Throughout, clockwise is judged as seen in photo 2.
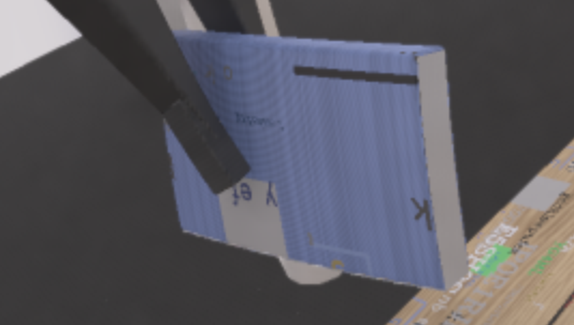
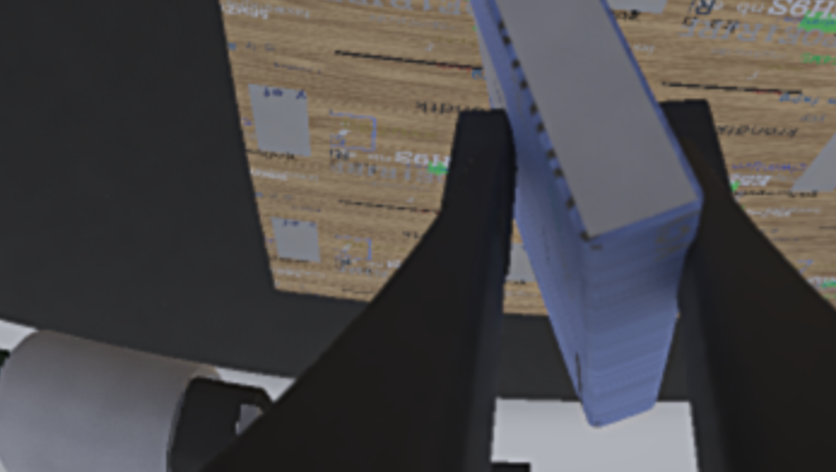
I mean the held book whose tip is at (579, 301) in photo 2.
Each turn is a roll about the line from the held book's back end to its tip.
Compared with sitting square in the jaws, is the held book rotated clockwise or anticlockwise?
Anticlockwise
